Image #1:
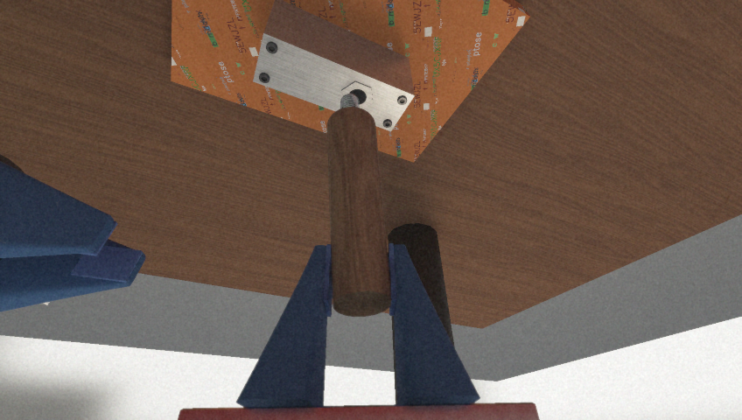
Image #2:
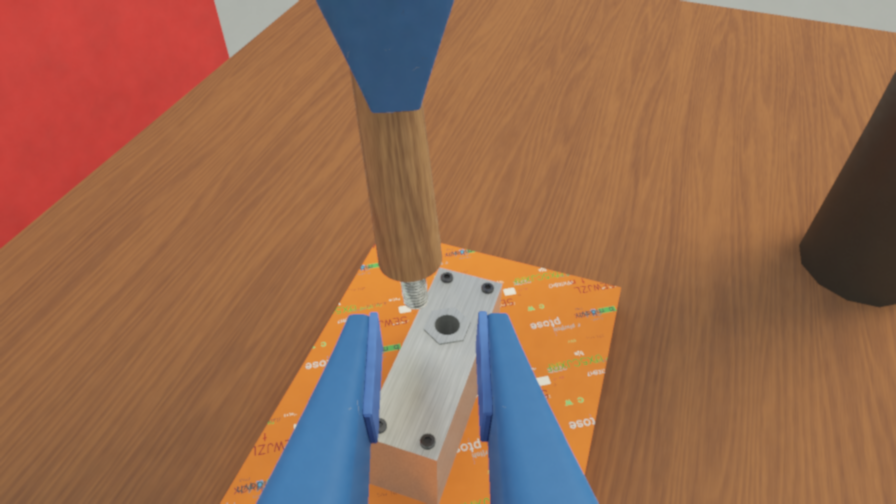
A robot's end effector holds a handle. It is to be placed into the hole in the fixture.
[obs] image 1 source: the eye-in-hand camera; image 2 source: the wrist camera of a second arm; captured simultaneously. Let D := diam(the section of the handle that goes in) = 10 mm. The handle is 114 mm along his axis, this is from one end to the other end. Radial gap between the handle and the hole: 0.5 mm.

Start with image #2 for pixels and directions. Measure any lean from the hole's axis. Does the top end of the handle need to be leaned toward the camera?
Yes
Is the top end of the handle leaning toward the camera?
No
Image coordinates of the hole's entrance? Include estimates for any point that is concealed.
[447, 324]
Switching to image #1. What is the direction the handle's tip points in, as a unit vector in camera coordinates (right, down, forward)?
[-0.08, -0.77, 0.64]
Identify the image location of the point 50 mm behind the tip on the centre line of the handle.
[353, 166]
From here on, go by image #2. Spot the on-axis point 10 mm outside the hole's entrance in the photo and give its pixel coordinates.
[447, 309]
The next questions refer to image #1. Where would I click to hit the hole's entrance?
[357, 97]
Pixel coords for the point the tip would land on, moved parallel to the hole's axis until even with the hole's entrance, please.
[350, 77]
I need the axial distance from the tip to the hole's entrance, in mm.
21.7 mm
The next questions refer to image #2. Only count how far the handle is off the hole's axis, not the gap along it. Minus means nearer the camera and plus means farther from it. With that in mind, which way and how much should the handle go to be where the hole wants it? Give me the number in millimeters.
+4.5 mm
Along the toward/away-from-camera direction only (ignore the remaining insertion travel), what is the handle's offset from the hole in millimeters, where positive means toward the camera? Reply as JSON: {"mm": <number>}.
{"mm": 4.5}
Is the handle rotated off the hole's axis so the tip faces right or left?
Right
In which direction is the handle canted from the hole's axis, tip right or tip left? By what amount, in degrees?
Right, 4 deg
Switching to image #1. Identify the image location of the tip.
[349, 101]
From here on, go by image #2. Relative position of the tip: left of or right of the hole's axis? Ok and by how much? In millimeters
Left, 12.5 mm
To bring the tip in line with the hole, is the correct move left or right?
Right
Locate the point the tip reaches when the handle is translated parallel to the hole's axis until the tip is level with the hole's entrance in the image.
[417, 334]
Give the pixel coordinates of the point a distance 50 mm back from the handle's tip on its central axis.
[402, 201]
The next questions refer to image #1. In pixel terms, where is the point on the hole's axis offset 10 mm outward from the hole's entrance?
[357, 107]
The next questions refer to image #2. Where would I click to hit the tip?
[416, 301]
